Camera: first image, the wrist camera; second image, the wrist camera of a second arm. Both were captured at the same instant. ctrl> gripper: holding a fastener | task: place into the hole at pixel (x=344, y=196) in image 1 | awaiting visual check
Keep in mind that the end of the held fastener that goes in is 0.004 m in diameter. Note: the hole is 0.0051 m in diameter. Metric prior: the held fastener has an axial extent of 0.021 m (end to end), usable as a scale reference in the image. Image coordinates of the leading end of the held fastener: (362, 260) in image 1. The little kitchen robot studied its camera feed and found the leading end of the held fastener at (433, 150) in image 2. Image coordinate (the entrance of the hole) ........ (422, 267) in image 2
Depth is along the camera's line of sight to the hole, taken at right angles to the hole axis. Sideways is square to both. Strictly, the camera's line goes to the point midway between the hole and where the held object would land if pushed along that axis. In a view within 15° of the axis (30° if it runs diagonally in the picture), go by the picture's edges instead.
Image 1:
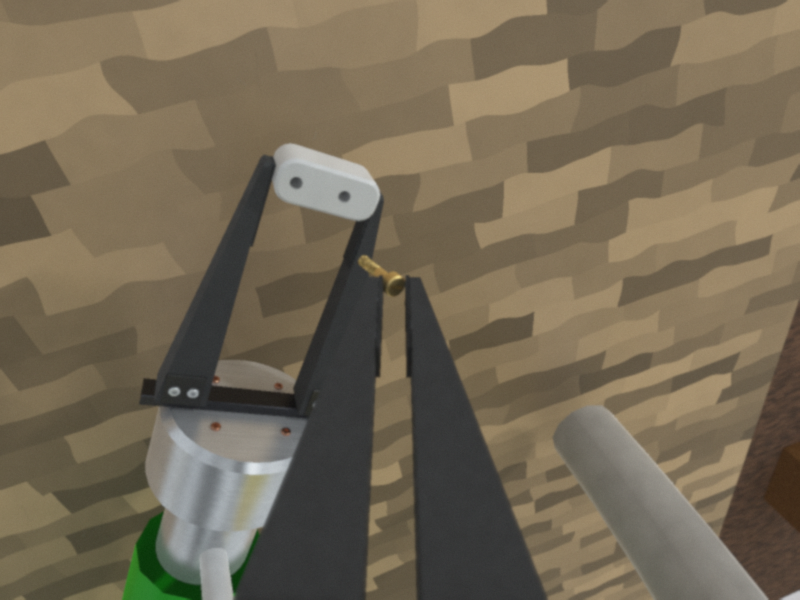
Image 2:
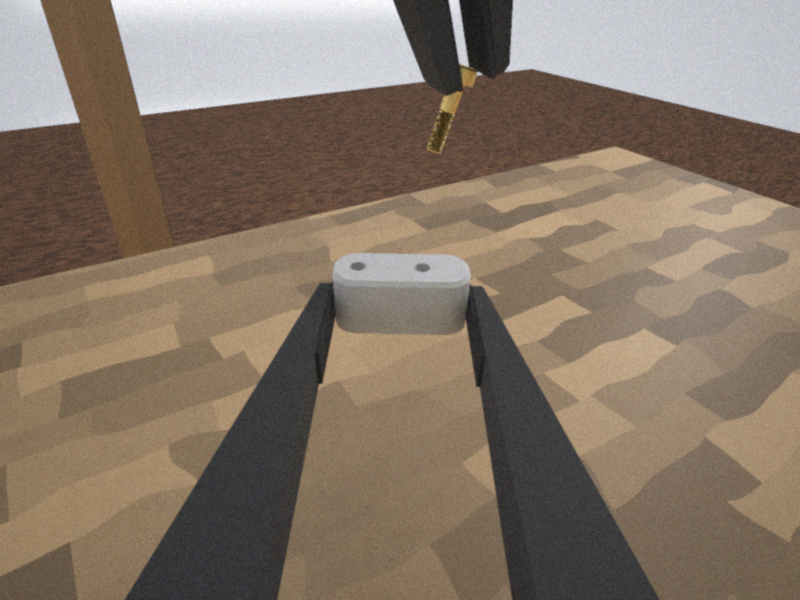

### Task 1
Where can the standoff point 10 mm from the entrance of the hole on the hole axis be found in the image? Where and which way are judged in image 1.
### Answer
(349, 206)
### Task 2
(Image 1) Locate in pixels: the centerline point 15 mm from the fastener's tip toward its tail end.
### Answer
(386, 279)
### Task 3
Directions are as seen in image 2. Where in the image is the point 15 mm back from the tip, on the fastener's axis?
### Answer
(454, 91)
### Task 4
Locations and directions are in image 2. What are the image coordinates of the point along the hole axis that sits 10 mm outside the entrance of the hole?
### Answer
(423, 239)
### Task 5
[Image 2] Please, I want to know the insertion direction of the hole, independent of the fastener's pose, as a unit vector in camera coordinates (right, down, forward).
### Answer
[-0.01, 0.81, 0.59]
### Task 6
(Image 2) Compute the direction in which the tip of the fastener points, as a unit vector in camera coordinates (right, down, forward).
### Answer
[-0.31, 0.84, 0.46]
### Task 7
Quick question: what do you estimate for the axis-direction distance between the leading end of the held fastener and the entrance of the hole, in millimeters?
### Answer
40 mm
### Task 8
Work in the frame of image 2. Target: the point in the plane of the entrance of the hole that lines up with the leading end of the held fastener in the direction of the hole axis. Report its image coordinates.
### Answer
(426, 280)
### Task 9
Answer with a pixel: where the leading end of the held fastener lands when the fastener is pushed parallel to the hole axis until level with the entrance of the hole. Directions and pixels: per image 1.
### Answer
(341, 213)
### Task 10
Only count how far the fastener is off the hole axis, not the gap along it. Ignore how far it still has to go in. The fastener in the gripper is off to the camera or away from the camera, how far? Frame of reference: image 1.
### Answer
Away from the camera, 6 mm.
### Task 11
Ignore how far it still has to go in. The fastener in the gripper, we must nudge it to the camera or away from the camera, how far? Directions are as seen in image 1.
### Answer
To the camera, 6 mm.
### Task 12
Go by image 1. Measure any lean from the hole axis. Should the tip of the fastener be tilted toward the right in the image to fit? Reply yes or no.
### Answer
yes
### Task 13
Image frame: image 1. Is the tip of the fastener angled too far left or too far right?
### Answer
Too far left
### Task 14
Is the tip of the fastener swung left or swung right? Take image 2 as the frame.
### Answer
It's swung left.
